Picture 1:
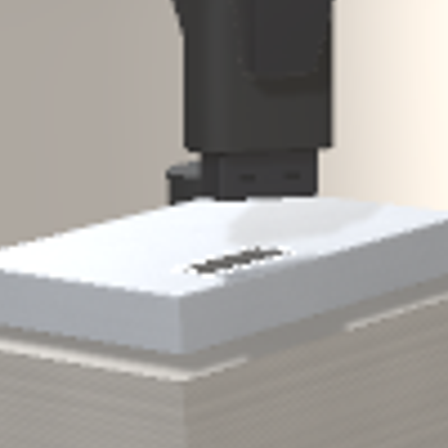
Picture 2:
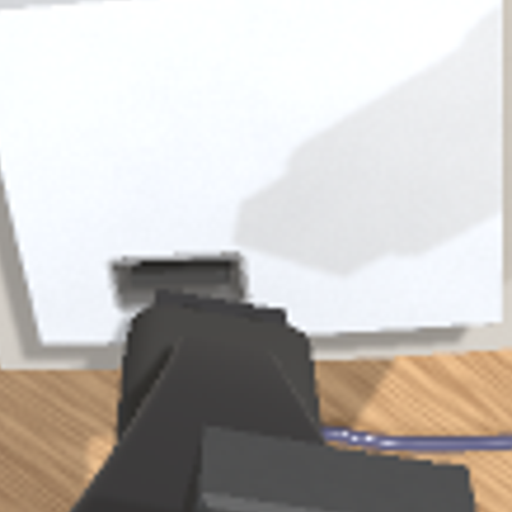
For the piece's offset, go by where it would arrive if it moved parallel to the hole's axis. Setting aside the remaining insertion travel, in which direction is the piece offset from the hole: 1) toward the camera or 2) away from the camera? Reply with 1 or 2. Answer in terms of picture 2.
1
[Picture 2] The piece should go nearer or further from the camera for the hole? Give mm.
Further, 1.5 mm.
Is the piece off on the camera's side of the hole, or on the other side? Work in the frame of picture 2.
the camera's side
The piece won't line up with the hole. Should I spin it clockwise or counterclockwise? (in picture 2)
Spin it 18° counterclockwise.
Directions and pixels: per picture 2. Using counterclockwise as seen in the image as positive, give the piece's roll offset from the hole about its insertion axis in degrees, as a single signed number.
-18
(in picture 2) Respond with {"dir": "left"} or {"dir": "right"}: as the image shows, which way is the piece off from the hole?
{"dir": "right"}
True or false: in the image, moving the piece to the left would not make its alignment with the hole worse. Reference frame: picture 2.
True
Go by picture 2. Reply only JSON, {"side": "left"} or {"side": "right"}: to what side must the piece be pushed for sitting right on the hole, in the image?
{"side": "left"}
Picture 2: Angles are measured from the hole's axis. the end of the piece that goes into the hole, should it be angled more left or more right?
right
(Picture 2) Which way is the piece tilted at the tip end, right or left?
Left
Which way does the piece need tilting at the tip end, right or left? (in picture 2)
Right
